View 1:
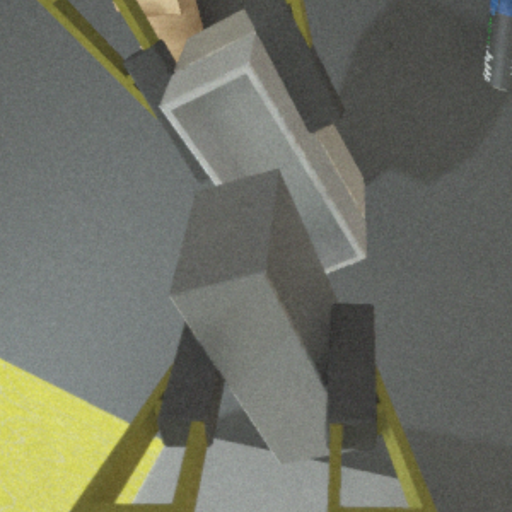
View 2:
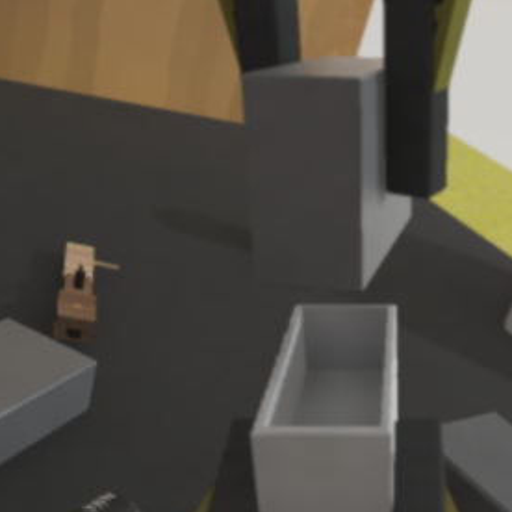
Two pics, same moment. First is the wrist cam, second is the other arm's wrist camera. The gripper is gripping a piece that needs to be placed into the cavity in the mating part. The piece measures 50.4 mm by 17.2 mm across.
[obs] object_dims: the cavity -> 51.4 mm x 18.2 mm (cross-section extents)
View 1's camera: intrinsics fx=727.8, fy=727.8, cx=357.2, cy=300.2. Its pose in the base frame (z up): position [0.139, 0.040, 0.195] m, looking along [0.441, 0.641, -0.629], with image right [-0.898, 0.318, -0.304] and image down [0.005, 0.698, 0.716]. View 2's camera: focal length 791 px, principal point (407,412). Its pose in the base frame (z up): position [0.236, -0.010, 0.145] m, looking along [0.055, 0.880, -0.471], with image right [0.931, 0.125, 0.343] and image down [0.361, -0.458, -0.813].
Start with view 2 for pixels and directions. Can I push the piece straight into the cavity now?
Not yet. Roll the piece 9° anticlockwise, as seen from its back end. Move the piece 2 mm to the left and 10 mm nearer to the camera. Then slide it straight in.
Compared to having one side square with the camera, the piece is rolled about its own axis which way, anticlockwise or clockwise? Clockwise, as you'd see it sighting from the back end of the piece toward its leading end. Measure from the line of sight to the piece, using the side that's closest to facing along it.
clockwise
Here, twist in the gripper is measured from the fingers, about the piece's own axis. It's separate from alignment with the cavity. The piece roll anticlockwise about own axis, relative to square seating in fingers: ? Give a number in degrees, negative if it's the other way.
18
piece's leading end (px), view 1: (284,273)
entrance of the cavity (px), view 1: (271,189)
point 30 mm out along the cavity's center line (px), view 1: (260,273)
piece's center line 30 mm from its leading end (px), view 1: (274,379)
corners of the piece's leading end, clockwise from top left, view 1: (196,189), (278,167), (357,341), (288,357)
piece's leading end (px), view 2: (344,247)
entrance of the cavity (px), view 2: (335,357)
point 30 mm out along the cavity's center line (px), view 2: (327,191)
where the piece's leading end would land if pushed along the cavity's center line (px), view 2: (347,335)
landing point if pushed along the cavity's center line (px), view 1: (288,226)
